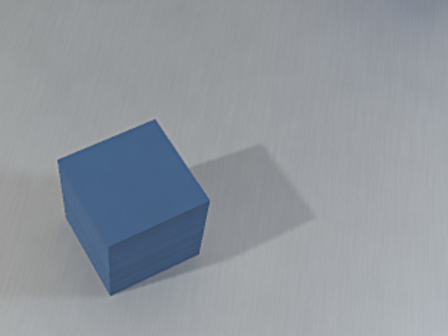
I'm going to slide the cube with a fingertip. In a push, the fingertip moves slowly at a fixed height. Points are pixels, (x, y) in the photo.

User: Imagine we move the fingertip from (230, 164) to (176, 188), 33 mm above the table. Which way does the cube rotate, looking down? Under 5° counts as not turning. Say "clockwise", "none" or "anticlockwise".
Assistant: clockwise
